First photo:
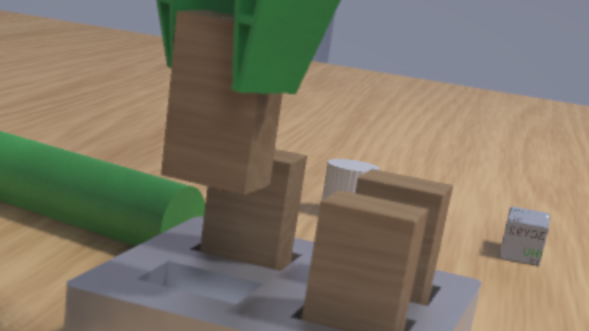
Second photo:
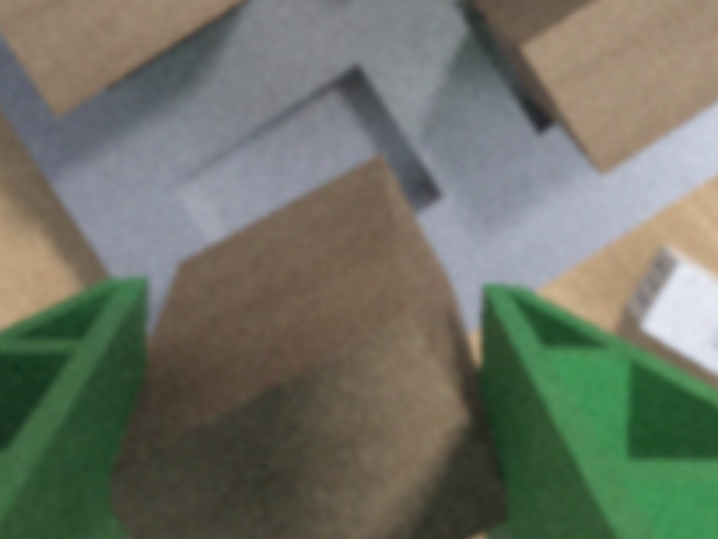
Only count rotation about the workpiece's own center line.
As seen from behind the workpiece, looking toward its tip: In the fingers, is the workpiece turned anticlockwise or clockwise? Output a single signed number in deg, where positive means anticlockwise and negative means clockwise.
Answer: +30

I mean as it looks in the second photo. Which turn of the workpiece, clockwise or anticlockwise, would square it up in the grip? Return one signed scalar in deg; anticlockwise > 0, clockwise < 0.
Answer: -30

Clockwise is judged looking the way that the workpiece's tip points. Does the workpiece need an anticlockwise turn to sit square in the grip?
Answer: No

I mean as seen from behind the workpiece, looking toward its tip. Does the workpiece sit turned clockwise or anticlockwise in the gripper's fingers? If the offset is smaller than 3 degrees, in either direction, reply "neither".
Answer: Anticlockwise
